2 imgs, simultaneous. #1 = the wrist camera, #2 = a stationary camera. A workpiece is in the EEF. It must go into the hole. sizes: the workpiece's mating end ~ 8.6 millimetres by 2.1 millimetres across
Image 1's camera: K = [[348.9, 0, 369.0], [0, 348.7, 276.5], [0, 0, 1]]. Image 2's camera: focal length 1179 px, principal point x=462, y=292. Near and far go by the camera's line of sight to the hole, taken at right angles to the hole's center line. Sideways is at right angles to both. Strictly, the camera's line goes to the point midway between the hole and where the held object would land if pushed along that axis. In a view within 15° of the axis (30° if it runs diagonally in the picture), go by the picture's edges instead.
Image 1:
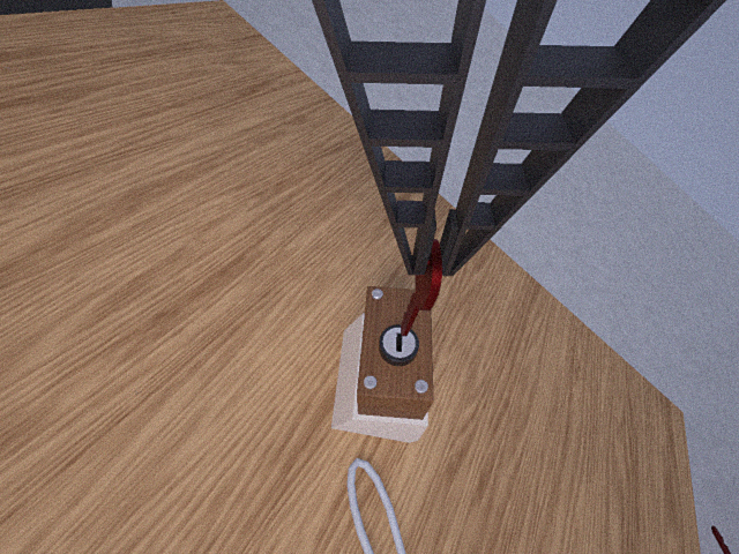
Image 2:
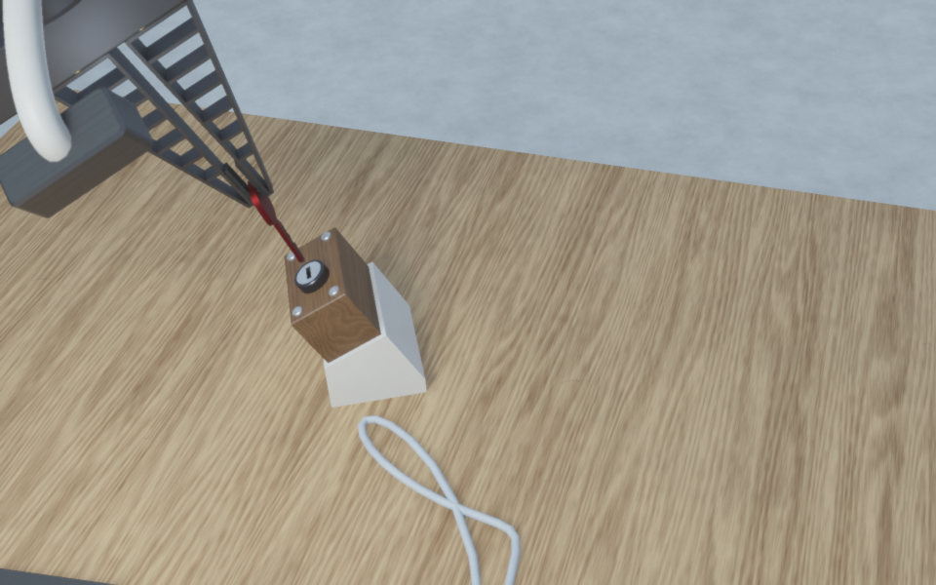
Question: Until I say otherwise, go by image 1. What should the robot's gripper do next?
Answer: Swing the workpiece's back end 6 degrees left, pivoting on its tip. Twist it 3 degrees clockwise, as seen from its back end. Shift the workpiece 1 mm left and 3 mm to the near side. Then slide it straight in.

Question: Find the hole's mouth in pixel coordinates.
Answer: x=399, y=342

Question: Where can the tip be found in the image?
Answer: x=402, y=330

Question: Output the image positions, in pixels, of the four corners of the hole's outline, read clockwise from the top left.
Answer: x=396, y=332, x=402, y=333, x=401, y=352, x=395, y=351

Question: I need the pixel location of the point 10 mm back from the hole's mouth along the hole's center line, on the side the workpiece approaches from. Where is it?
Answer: x=401, y=332

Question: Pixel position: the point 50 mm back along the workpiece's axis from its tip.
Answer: x=433, y=261

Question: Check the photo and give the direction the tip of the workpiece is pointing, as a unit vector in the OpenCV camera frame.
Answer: [-0.12, 0.57, 0.81]

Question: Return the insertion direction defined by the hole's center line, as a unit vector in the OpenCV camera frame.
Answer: [-0.01, 0.57, 0.82]

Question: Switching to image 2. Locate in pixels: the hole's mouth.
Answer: x=308, y=272

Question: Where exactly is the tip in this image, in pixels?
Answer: x=302, y=260

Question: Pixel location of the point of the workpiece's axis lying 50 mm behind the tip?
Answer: x=254, y=190

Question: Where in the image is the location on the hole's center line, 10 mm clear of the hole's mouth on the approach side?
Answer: x=297, y=260

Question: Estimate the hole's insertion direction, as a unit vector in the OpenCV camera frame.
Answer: [0.48, 0.61, 0.63]

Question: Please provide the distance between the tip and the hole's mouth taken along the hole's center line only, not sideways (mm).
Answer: 6 mm

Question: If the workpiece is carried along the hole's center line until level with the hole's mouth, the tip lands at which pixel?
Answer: x=309, y=268

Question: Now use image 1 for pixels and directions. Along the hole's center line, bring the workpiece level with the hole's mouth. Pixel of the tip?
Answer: x=401, y=336

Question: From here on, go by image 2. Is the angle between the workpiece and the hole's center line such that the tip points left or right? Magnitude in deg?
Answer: left, 6 degrees

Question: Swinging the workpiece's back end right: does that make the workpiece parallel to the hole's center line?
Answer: no
